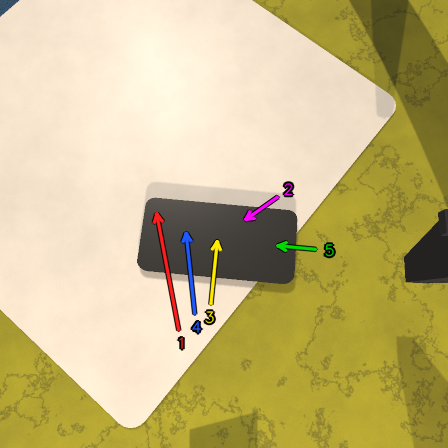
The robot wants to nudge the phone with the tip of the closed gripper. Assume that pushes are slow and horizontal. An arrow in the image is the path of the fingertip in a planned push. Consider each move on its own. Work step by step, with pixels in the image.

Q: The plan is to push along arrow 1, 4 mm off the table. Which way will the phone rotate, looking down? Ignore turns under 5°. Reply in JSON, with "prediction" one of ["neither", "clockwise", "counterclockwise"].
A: Center of mass: [218, 240]
Path: [178, 329] to [156, 214]
Looking along the push, its line passes 49 mm left of the center of mass.
Pushing on the left turns it clockwise.
Answer: {"prediction": "clockwise"}

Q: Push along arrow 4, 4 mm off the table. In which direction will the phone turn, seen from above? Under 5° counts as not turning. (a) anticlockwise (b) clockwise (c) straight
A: Center of mass: [218, 240]
Path: [194, 313] to [186, 233]
Looking along the push, its line passes 27 mm left of the center of mass.
Pushing on the left turns it clockwise.
Answer: b
